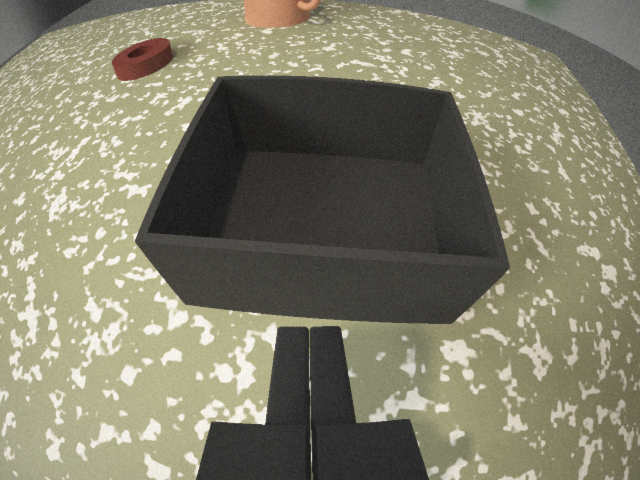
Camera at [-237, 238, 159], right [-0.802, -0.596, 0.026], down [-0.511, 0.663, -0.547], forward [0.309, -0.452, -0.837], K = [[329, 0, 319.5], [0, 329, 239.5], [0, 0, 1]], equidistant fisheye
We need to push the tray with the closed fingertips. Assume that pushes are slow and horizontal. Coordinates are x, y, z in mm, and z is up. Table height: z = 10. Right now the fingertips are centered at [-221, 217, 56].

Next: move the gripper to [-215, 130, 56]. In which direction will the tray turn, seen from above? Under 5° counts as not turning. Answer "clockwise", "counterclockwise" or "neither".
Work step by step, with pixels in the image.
The push goes from [309, 346] to [416, 179].
In the image, it goes mostly up.
The center of mass is at [326, 196]. Projected to the push's height, it's at [328, 161].
The push's line passes right of the center of mass.
Pushing up, right of the center of mass, turns it counterclockwise.
Answer: counterclockwise

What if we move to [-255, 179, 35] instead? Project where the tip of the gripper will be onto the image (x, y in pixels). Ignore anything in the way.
[433, 333]

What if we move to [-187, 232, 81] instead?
[177, 286]

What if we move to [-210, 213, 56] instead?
[289, 318]

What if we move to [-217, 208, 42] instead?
[315, 331]

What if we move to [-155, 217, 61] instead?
[172, 232]

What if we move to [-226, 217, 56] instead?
[321, 355]
